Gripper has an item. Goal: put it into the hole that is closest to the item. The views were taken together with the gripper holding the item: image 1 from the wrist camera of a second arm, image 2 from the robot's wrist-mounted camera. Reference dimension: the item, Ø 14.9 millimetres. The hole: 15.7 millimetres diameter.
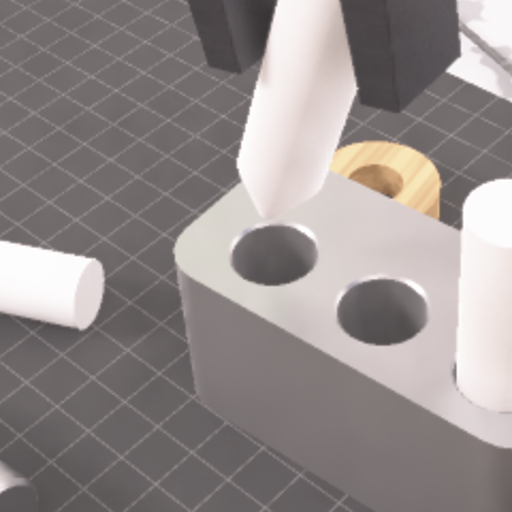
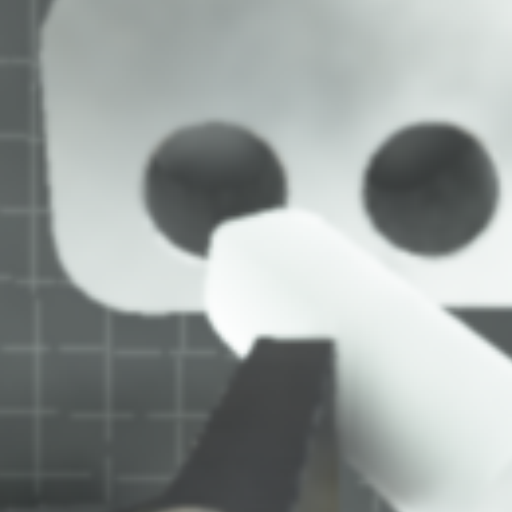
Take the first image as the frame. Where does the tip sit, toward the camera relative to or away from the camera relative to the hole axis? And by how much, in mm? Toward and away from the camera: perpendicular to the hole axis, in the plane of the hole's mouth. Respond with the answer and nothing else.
1.8 mm toward
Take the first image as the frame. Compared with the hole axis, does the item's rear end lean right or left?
Right
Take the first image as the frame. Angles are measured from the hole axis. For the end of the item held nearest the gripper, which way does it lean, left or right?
right
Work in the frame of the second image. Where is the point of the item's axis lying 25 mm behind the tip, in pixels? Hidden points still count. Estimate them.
(328, 326)
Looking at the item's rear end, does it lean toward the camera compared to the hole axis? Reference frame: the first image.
Yes
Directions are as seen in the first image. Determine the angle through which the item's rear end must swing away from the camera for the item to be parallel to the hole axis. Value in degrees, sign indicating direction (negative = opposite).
+14.8
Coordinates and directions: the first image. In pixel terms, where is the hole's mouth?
(274, 252)
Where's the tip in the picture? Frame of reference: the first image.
(268, 210)
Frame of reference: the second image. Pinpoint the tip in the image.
(229, 240)
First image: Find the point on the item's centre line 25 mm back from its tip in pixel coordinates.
(294, 125)
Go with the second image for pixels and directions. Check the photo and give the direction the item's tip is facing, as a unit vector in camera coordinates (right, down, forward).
[-0.51, -0.41, 0.75]
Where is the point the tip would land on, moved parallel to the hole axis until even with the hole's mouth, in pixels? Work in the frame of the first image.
(273, 259)
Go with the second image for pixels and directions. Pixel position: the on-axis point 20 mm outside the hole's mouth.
(222, 249)
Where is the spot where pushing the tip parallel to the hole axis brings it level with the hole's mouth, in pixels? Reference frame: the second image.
(226, 207)
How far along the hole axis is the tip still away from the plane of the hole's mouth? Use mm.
12.1 mm
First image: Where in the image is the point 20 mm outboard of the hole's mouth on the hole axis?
(267, 169)
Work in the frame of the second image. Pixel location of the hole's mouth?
(216, 194)
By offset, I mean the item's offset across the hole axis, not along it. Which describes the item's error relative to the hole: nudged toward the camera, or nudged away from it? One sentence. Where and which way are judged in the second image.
It's nudged away from the camera.
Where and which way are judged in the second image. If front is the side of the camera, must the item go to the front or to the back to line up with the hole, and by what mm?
To the front, 1.6 mm.
